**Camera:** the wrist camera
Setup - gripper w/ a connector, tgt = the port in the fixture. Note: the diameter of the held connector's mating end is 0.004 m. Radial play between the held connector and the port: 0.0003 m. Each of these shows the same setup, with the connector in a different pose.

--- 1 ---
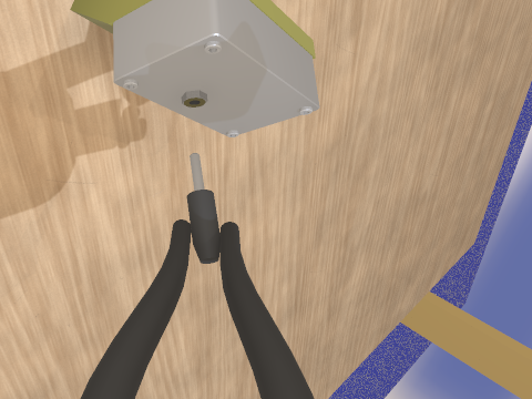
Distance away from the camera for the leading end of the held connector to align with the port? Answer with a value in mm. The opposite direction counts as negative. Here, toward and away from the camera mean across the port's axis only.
0.9
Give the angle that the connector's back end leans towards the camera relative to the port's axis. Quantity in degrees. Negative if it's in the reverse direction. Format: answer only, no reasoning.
10

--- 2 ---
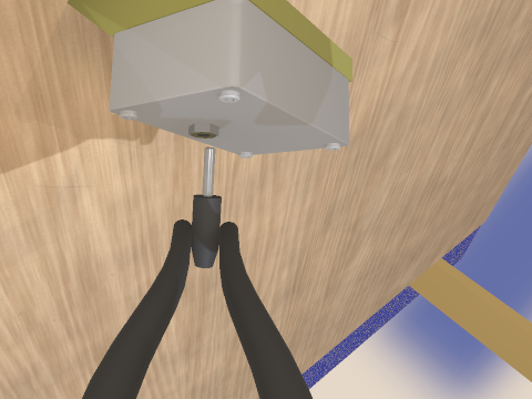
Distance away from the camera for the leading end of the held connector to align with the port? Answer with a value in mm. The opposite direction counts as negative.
-5.7
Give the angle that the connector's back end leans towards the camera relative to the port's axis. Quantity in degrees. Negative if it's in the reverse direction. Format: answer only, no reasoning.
-15

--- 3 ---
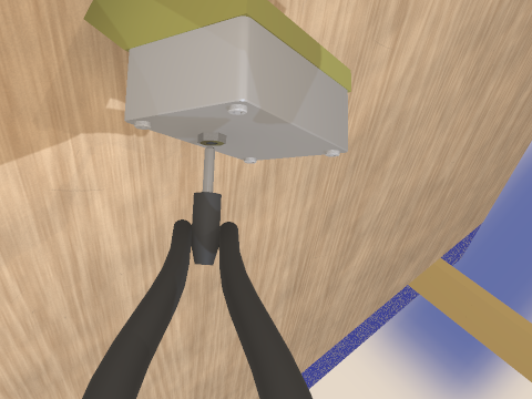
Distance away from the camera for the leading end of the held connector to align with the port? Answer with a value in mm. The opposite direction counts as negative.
-2.3
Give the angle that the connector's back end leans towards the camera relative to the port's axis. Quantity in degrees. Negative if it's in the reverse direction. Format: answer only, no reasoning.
2
